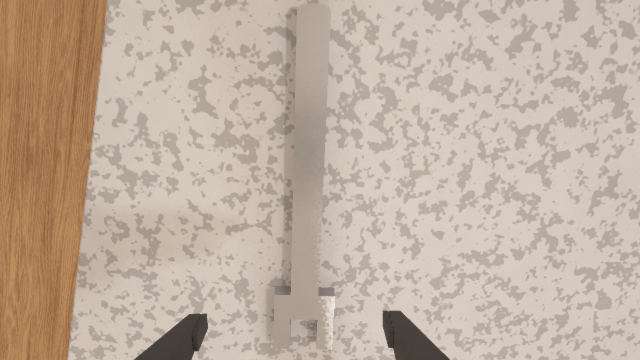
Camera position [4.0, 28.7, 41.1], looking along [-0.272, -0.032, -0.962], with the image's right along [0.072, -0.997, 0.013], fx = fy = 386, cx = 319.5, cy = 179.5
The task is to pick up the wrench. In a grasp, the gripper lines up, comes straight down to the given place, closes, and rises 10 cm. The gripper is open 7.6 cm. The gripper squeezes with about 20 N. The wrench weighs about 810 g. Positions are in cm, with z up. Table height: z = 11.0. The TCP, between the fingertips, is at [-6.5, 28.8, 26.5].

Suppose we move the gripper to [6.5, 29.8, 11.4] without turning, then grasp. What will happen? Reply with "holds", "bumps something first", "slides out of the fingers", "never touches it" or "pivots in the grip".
pivots in the grip

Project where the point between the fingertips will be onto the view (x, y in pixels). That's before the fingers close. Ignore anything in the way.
[301, 32]

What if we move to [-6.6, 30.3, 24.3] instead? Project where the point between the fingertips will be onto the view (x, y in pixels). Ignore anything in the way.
[266, 290]

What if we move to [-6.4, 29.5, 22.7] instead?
[285, 271]
